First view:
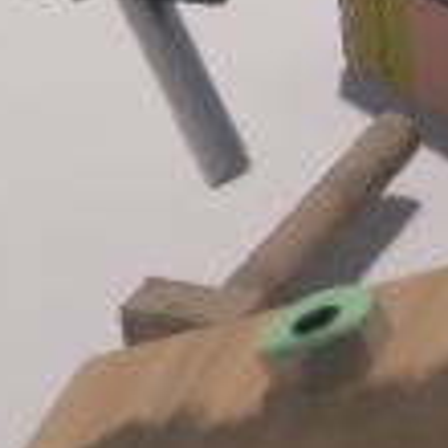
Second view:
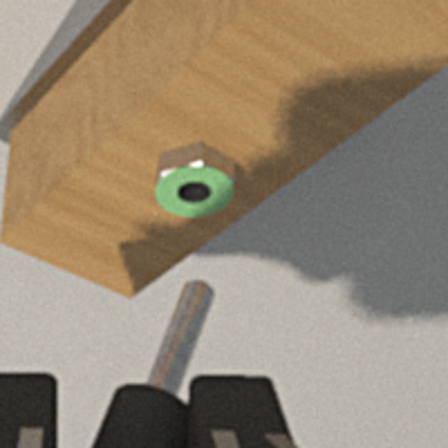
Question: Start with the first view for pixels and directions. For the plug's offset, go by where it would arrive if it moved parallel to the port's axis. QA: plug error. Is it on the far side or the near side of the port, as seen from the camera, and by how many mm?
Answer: Near side, 1 mm
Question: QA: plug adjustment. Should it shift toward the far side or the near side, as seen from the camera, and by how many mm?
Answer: Far side, 1 mm
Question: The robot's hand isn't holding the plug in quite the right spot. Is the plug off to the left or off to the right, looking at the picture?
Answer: It's off to the left.
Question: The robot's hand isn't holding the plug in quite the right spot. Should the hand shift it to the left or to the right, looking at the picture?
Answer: It should shift it to the right.
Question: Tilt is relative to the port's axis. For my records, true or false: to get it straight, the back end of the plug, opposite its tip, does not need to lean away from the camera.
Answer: True
